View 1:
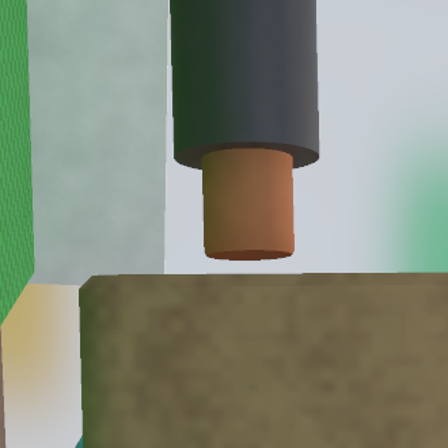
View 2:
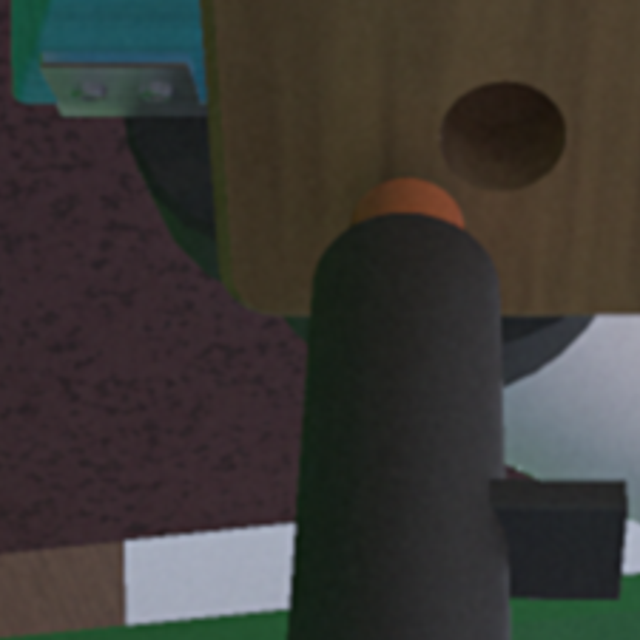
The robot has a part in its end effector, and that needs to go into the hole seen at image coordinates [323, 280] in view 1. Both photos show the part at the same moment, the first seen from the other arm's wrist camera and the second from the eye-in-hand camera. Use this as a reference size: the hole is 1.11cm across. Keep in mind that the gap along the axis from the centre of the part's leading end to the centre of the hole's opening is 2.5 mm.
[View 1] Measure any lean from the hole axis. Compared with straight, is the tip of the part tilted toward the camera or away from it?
The tip is tilted 3.5° toward the camera.

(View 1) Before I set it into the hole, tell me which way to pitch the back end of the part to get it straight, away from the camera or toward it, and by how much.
Toward the camera by 3.5°

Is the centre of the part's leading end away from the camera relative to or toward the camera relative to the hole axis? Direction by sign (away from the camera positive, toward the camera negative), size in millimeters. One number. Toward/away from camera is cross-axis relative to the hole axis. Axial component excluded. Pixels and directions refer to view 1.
-7.2

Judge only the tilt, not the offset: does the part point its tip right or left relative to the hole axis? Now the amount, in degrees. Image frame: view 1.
right, 0.8 degrees
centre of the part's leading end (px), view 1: (249, 255)
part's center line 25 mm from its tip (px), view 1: (243, 27)
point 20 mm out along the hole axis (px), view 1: (321, 107)
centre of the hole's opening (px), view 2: (502, 137)
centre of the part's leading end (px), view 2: (406, 225)
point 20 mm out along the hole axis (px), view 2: (510, 279)
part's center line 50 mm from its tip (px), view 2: (399, 599)
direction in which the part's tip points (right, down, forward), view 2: [0.02, -0.72, 0.70]
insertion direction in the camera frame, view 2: [0.00, -0.76, 0.65]
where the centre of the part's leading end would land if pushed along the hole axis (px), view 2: (406, 209)
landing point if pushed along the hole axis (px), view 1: (249, 278)

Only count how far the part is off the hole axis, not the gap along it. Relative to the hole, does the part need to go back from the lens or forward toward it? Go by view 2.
Forward toward the lens, 7.0 mm.
